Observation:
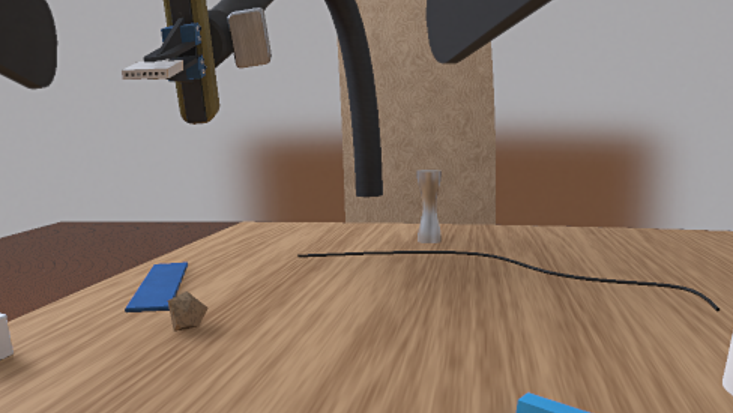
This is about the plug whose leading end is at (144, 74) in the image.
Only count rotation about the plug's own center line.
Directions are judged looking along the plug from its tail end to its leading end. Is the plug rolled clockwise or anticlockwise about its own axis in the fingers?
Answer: anticlockwise
